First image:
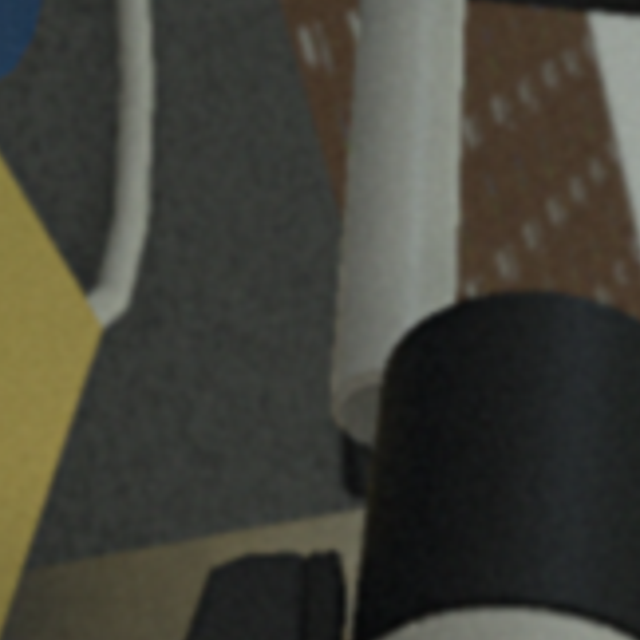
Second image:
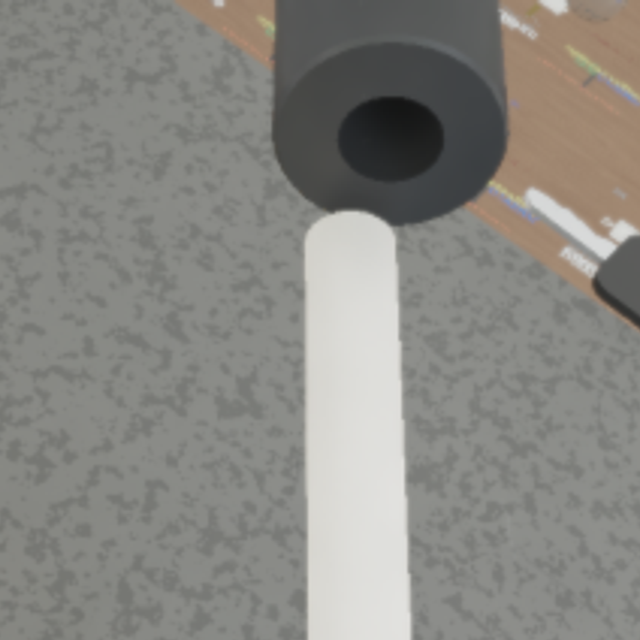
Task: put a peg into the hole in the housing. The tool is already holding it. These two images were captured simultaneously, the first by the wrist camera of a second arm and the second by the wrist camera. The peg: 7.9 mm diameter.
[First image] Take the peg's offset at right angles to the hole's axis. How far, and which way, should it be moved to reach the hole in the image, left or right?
9.2 mm right

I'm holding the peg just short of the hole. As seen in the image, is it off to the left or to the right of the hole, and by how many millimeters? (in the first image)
To the left, 9.2 mm

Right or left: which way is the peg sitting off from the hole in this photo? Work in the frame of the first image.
left

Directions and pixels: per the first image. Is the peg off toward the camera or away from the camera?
away from the camera

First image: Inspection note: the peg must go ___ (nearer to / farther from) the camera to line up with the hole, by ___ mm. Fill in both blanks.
Nearer to, 4.8 mm

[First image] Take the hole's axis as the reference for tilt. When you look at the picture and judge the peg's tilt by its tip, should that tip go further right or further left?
The tip should go further left.
